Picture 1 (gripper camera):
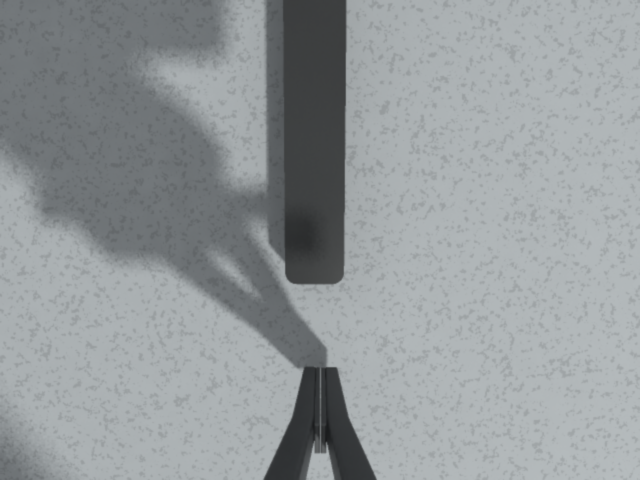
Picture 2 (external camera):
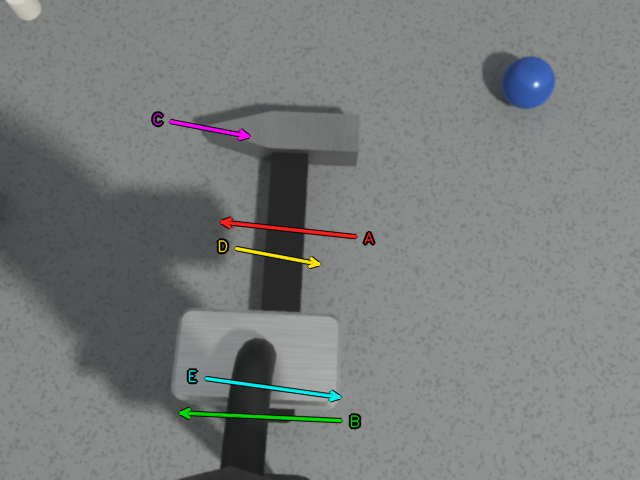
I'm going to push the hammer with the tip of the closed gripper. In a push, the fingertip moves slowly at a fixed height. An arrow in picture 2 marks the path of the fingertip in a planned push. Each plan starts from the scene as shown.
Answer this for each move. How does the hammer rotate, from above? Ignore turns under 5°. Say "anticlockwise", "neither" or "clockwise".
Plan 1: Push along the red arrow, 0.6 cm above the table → clockwise
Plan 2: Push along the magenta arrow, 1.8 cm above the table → neither
